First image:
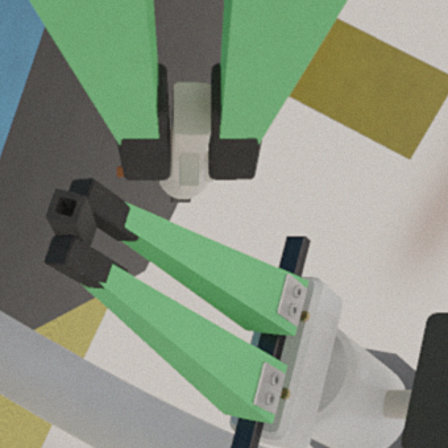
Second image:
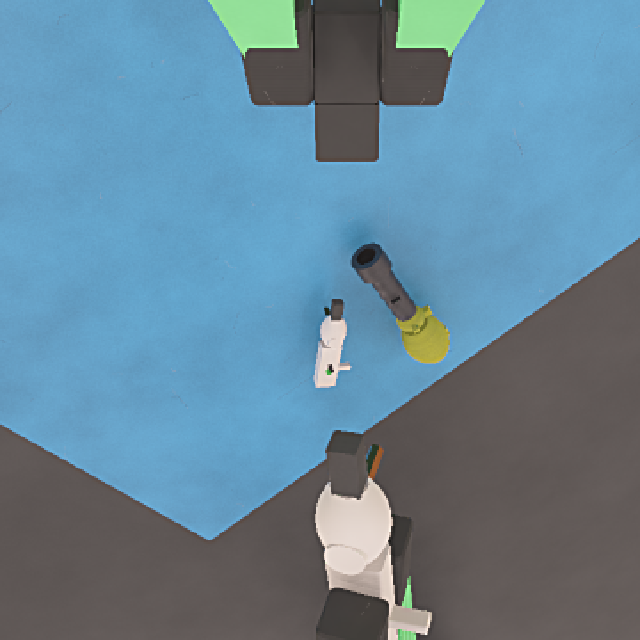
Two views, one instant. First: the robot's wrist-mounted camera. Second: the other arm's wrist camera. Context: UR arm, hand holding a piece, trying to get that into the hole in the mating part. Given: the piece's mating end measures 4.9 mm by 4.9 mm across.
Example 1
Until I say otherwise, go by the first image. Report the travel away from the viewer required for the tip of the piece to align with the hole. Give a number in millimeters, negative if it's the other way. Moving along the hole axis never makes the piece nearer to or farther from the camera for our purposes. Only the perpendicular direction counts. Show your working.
The first image: tip at (180,193), hole at (65,206)
The second image: tip at (344,442), hole at (346,146)
Let g be the gap along the axis, d the offset away from the first image's camera, and s the offset to the right in the first image
s ≈ 29.6 mm
In the first image it looks -7.6 mm out along the axis: 0.41 g + 0.9 d - 0.15 s = -7.6
In the second image it looks 43.2 mm out along the axis: 0.85 g - 0.26 d + 0.45 s = 43.2
Solving: g = 29.9 mm, d = -17.1 mm
So: +17.1
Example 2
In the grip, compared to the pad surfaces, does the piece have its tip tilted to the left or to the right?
left
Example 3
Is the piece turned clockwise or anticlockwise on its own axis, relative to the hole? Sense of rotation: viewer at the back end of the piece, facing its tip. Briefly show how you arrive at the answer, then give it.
Across its tip, its midline runs from (170,193) to (190,193)
Matched to the hole, that would run from (171,190) to (190,196)
So it's rolled about 16° anticlockwise
So: anticlockwise
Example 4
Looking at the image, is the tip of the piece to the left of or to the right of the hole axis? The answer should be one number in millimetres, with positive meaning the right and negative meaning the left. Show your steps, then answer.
Tip at (180,193), hole at (65,206)
Gap along the axis ≈ 29.8 mm
Pushed straight in, it lands at (182,236)
Its miss has a component of 105.7 px to the right
Scale that way ≈ 3.57 px/mm
Offset = 105.7 / 3.57 = 29.6 mm
So: +29.6
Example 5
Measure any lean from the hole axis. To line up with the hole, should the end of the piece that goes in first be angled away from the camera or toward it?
toward
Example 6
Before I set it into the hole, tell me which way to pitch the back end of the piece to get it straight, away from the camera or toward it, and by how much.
Away from the camera by 7°
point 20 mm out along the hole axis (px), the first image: (52,176)
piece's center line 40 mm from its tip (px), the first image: (189,129)
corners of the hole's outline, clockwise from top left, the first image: (60,195), (77,200), (71,217), (54,212)
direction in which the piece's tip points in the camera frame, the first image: [-0.06, 0.14, 0.99]
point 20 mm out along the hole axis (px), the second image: (346,249)
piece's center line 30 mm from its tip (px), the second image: (360,574)
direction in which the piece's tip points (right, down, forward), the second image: [-0.09, -0.81, -0.59]
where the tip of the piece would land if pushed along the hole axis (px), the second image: (344,287)
